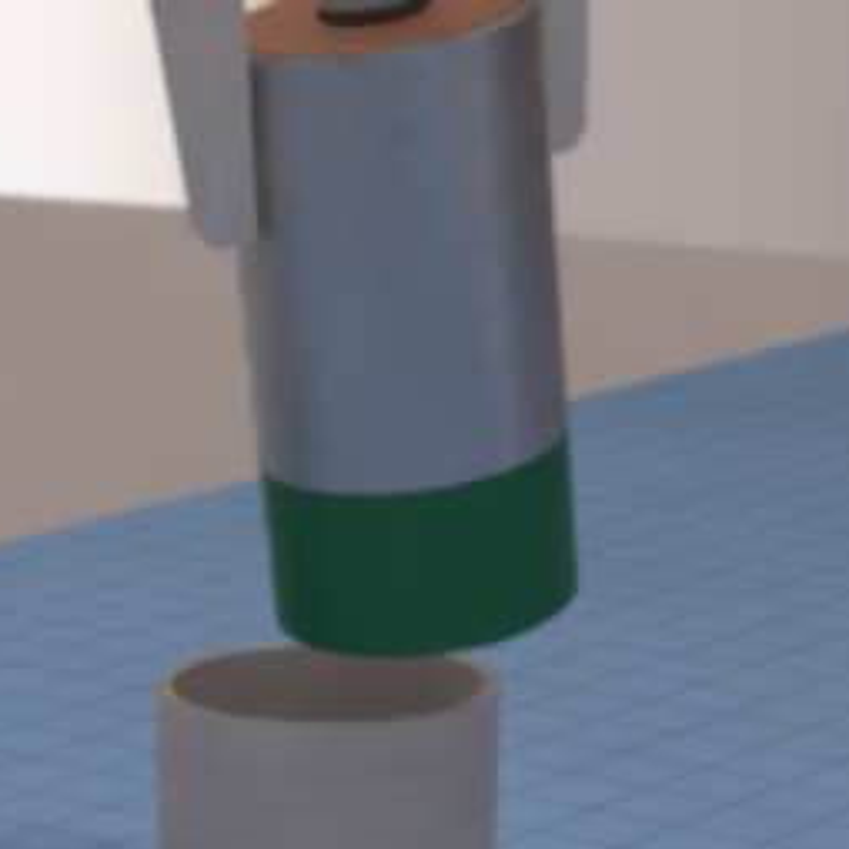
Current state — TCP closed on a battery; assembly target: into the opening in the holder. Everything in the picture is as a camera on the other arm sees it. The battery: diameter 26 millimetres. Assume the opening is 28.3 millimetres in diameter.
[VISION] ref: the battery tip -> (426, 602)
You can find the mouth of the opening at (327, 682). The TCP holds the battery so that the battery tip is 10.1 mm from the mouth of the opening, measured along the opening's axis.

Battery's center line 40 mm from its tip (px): (385, 138)
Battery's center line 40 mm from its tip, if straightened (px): (436, 120)
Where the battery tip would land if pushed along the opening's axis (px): (423, 716)

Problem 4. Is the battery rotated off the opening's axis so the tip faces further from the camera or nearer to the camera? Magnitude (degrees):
Further, 9 degrees

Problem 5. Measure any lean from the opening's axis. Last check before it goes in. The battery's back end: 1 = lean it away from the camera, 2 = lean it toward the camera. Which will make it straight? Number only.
1

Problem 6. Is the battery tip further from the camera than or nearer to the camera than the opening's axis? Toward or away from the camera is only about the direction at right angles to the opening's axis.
Nearer

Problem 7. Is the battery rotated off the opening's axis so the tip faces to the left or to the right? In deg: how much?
Right, 6 degrees

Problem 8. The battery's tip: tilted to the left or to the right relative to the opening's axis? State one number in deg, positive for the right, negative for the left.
6
